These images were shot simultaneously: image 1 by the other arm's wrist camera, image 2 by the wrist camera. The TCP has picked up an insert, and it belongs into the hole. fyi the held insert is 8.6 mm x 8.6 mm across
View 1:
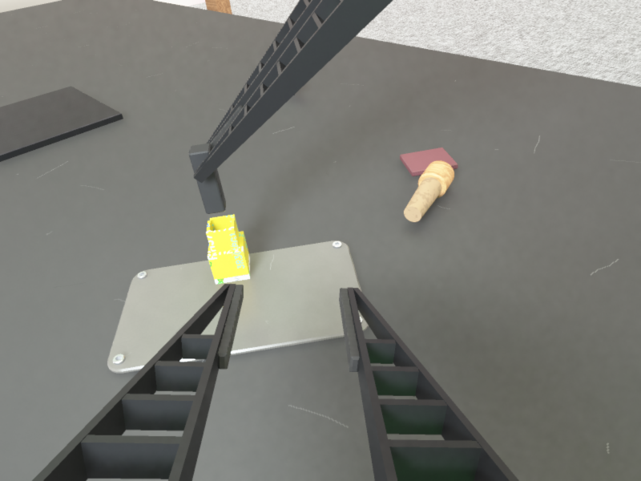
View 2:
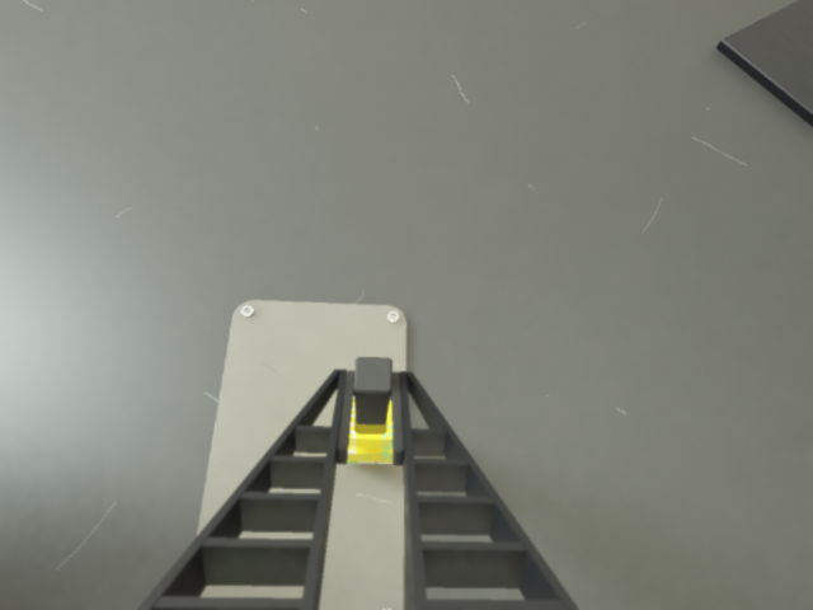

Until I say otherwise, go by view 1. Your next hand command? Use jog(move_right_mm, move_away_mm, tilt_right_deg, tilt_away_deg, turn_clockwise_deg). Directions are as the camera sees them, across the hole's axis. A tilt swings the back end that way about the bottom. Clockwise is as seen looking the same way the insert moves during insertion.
jog(0.0, 0.0, 0, 0, 0)
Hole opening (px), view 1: [220, 223]
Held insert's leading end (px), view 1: [216, 208]
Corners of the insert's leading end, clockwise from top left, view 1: [208, 205], [225, 202], [224, 211], [207, 214]
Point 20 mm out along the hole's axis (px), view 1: [210, 185]
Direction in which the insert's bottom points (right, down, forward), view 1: [0.11, 0.80, 0.58]
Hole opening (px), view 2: [371, 417]
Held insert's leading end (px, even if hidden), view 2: [371, 409]
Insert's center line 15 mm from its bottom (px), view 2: [372, 393]
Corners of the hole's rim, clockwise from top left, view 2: [355, 400], [388, 401], [387, 435], [353, 434]
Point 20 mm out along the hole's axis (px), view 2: [371, 397]
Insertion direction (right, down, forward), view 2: [-0.07, 0.42, 0.90]
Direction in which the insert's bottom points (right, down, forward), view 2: [-0.07, 0.43, 0.90]
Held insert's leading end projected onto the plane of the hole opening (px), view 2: [371, 417]
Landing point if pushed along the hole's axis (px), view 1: [220, 223]
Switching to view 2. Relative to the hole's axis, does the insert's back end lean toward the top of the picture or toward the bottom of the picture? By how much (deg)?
1 deg up
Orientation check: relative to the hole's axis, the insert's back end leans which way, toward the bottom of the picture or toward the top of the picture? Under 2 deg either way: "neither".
neither
